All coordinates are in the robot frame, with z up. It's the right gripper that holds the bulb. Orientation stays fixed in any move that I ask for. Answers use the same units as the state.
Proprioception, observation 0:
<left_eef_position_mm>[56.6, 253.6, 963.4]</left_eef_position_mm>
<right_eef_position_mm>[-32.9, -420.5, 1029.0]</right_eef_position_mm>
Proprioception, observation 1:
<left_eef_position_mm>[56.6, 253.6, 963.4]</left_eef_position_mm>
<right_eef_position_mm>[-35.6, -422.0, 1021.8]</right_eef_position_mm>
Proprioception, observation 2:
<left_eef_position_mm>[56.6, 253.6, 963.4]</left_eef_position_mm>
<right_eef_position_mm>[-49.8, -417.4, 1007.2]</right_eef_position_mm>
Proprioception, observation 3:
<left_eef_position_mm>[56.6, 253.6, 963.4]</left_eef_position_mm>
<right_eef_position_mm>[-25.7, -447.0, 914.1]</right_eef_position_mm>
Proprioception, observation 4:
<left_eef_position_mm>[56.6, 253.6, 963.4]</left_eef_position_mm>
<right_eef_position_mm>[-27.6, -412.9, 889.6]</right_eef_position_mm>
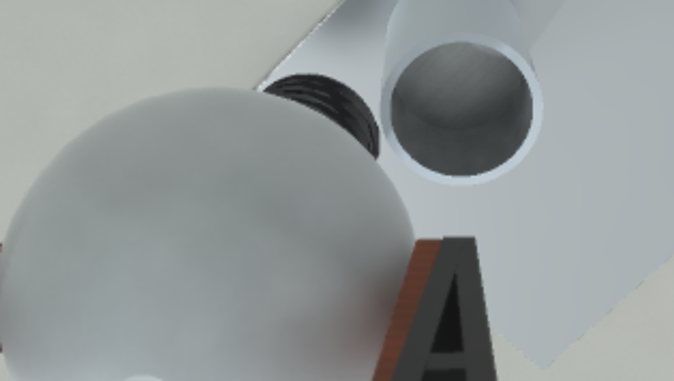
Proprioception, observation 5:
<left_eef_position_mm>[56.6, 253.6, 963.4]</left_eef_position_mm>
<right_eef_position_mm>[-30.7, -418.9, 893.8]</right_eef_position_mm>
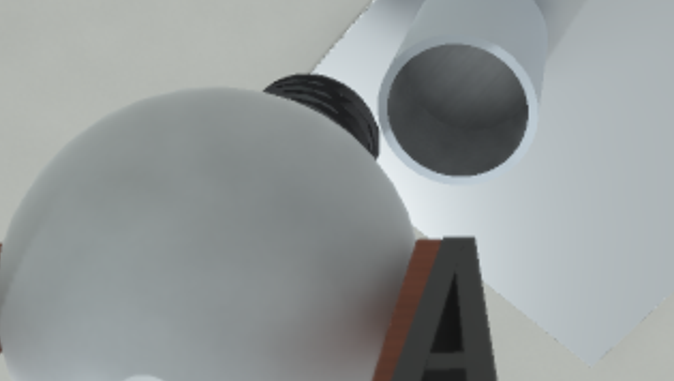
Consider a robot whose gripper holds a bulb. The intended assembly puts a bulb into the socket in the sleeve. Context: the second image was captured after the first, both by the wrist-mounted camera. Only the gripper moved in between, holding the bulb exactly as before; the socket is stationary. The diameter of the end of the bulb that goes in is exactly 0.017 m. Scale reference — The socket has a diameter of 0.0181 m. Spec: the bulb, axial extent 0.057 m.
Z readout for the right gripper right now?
893.8 mm
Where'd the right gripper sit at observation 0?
[-32.9, -420.5, 1029.0]
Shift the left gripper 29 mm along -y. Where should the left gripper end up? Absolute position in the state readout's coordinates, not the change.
[56.6, 224.6, 963.4]
